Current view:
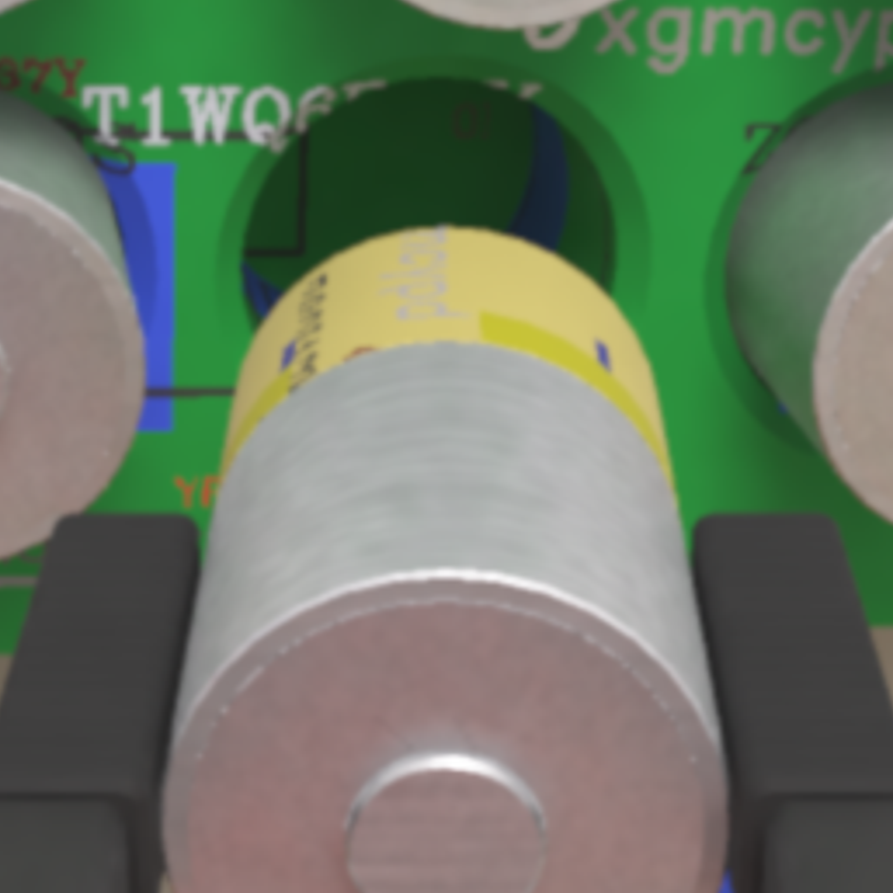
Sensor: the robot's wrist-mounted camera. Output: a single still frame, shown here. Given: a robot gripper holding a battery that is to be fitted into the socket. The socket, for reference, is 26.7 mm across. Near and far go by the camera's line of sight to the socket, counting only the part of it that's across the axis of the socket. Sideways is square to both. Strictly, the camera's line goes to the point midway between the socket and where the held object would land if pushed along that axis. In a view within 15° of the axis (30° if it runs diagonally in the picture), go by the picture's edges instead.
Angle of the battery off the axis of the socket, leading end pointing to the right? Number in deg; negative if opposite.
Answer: 9.0

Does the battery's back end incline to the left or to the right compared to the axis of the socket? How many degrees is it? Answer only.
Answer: left, 9.0°

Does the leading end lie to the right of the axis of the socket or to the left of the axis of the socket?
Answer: left

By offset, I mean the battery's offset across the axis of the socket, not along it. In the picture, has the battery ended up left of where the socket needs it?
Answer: Yes

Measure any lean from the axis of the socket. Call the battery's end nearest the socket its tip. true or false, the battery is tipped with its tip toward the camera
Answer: false

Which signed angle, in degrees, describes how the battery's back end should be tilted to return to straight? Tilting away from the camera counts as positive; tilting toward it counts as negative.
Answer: +4.7°
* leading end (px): (445, 431)
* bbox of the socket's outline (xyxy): [245, 85, 623, 452]
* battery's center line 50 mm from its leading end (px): (445, 835)
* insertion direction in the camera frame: [-0.18, -0.43, 0.89]
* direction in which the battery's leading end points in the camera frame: [0.00, -0.43, 0.90]
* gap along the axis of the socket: 25.8 mm
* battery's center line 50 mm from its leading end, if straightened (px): (639, 832)
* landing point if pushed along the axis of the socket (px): (379, 294)
